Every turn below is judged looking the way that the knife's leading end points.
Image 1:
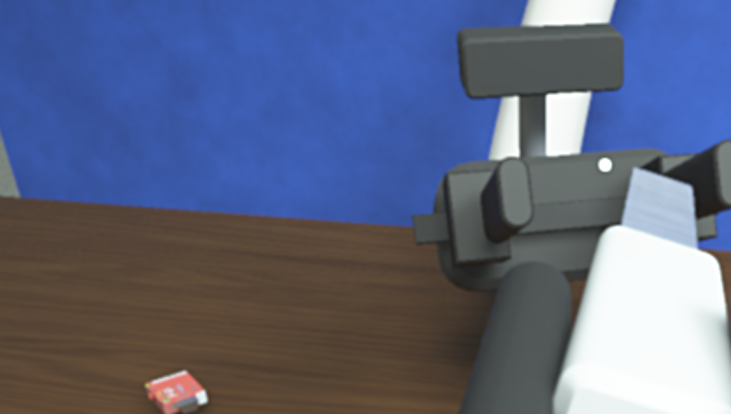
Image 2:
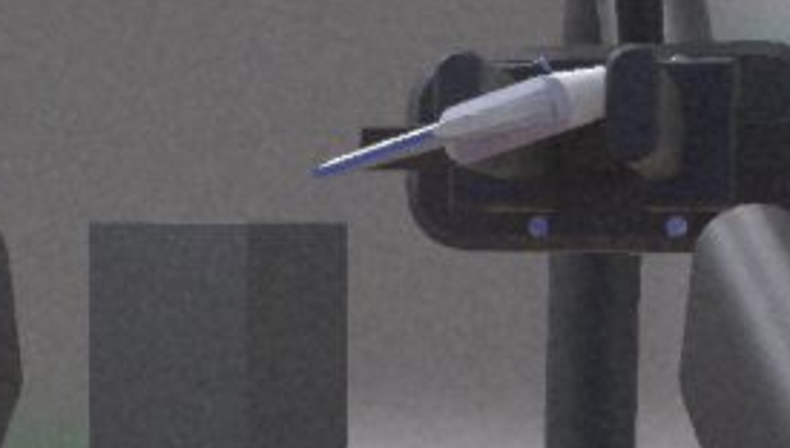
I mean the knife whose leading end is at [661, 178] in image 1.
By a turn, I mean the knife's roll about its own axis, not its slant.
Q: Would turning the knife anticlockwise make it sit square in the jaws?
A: yes

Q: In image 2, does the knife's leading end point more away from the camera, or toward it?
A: toward
